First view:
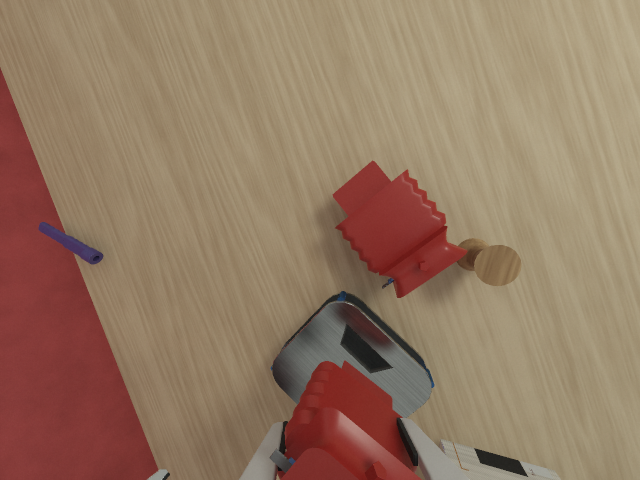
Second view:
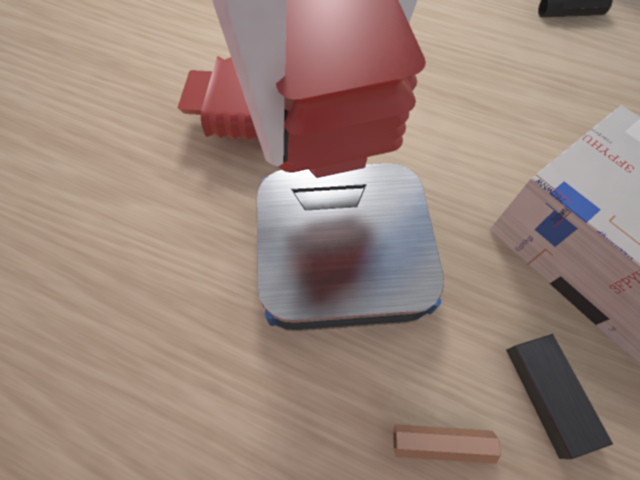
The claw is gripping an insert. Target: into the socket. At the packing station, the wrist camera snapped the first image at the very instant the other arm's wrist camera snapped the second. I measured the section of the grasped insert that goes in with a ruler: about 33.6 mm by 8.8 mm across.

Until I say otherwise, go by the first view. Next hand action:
Swing the insert's tail end 4 degrees right, pivoting on its tip. Twist it 8 degrees clockwise, as seen from its tail end. Shift the insert 2.3 mm left and 2.4 mm toward the camera. Then slide it straight in.
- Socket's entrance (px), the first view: [362, 352]
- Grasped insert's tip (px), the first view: [363, 382]
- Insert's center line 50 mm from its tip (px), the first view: [349, 463]
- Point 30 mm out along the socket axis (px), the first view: [359, 379]
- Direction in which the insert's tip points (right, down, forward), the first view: [0.28, -0.11, 0.95]
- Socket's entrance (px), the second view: [329, 197]
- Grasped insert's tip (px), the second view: [338, 166]
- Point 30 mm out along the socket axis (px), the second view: [331, 164]
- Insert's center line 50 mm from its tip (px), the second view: [338, 91]
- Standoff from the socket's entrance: 28.4 mm
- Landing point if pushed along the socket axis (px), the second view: [336, 197]
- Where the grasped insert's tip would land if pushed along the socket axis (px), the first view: [365, 356]

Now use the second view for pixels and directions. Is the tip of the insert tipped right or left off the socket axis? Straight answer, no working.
Right

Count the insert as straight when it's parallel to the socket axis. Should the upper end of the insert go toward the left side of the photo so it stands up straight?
No
